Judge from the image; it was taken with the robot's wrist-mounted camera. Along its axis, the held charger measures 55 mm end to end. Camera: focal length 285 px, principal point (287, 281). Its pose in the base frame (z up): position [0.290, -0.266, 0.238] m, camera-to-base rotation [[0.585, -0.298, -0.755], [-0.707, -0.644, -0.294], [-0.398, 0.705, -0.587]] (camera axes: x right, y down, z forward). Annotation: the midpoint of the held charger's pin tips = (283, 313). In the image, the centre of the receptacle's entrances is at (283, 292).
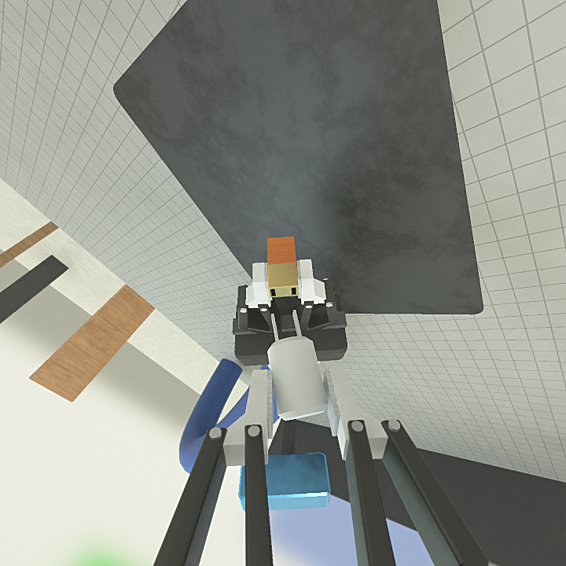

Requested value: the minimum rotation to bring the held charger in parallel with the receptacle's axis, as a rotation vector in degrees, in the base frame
[-12, 1, 4]

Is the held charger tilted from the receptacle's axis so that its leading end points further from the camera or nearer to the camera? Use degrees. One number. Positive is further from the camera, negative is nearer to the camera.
-9

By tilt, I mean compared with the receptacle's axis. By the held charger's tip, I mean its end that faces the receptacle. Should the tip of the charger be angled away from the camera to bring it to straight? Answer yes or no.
yes

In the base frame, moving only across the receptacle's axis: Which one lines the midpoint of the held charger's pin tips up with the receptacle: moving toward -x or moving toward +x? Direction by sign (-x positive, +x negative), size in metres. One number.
-0.0004

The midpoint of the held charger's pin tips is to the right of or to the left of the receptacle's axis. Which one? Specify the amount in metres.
0.0006 m left

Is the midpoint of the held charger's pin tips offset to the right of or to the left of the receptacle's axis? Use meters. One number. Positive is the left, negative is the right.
0.0006

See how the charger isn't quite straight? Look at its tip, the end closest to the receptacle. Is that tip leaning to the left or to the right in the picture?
Left

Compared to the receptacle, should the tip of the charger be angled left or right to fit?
Right.
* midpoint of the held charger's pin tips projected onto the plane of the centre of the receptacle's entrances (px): (282, 292)
